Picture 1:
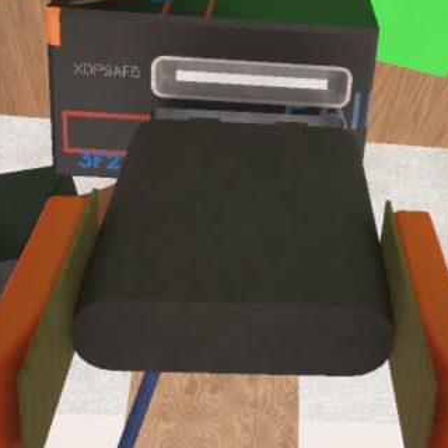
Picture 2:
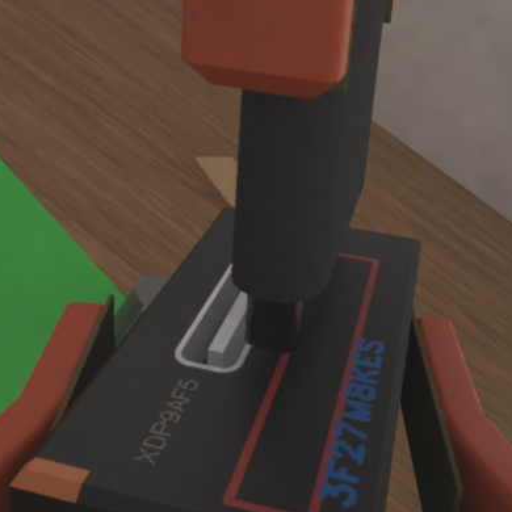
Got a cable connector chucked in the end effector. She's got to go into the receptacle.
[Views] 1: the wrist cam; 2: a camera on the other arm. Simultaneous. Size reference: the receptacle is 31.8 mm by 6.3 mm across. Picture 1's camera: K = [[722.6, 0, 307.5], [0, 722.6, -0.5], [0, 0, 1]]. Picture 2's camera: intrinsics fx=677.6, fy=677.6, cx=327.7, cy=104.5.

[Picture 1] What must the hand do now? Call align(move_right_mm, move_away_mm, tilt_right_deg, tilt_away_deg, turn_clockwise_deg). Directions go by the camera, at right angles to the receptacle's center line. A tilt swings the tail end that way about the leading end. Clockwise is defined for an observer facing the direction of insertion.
align(-0.1, -6.8, -1, 0, 0)
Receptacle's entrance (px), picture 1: (251, 82)
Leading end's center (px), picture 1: (247, 127)
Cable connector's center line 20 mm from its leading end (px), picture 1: (243, 200)
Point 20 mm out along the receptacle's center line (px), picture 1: (245, 146)
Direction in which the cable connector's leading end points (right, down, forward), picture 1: [-0.05, -0.34, 0.94]
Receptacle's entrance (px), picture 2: (249, 283)
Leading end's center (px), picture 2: (302, 273)
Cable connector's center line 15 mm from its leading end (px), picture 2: (313, 162)
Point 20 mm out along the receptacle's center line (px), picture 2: (258, 138)
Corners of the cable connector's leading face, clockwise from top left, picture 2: (307, 215), (346, 222), (295, 356), (240, 345)
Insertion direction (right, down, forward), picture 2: [-0.09, 0.94, 0.32]
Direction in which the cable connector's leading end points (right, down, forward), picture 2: [-0.09, 0.95, 0.30]
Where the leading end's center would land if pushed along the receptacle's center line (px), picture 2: (301, 294)
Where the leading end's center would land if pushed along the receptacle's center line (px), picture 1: (248, 118)
